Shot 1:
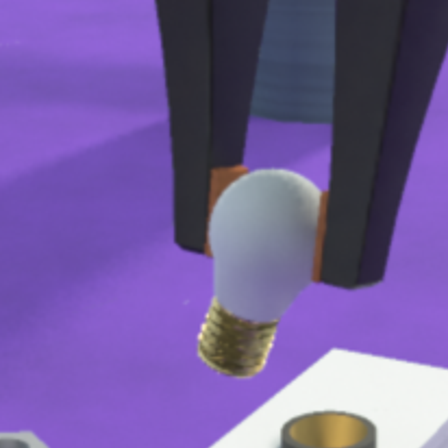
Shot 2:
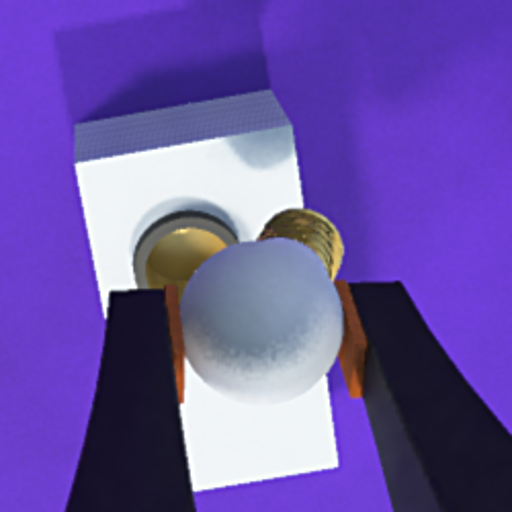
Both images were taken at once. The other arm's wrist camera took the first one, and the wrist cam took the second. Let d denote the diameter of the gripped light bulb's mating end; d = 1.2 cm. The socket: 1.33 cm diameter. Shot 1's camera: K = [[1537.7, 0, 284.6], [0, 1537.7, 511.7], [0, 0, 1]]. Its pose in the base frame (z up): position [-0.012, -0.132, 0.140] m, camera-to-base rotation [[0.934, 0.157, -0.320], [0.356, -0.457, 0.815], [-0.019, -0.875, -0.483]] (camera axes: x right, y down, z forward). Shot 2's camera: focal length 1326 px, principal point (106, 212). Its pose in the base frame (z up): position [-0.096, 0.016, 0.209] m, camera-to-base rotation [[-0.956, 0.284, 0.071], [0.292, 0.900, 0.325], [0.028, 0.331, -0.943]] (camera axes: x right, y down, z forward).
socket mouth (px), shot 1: (328, 431)
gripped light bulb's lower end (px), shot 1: (229, 357)
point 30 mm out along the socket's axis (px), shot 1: (328, 264)
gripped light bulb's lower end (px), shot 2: (302, 245)
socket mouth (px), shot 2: (189, 270)
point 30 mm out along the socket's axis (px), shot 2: (210, 357)
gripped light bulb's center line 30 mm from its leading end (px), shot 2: (249, 340)
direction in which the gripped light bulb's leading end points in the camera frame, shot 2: [0.34, -0.35, 0.87]
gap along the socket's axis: 13.1 mm
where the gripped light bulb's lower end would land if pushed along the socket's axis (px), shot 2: (287, 214)
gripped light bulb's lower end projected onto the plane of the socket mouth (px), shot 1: (232, 427)
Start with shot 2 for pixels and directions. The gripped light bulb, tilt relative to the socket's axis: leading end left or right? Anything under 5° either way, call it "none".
right
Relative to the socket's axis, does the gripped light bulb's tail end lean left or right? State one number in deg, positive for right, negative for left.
-21
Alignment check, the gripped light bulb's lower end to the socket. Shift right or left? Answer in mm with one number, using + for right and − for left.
-16.4
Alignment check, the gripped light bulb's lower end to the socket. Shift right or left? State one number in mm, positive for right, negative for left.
-16.4
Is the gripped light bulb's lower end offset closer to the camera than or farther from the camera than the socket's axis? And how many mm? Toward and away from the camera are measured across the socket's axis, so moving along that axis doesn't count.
closer, 3.4 mm
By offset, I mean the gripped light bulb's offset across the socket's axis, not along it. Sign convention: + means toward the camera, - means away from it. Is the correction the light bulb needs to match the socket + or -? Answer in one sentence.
The correction is -.
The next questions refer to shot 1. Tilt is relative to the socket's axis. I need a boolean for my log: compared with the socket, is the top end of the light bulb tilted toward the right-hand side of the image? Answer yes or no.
yes
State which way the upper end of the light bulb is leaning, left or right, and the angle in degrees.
Right, 18 degrees
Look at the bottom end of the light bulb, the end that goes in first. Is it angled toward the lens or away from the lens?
away
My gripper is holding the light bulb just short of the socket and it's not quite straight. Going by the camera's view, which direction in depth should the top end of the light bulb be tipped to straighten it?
Away from the camera
